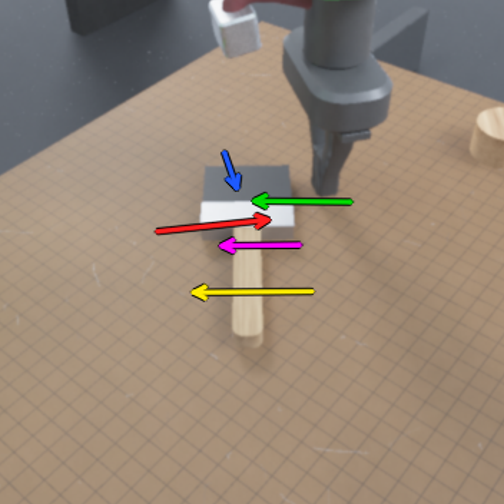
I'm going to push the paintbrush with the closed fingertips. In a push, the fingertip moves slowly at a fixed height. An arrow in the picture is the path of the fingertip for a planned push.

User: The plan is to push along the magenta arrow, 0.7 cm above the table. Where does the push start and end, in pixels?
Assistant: From (299, 244) to (221, 245)

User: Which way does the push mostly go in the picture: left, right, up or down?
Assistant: left

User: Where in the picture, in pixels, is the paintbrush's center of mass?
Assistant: (247, 225)

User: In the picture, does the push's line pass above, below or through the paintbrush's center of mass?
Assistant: Below it

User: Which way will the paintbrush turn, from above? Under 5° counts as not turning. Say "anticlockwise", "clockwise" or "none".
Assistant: clockwise
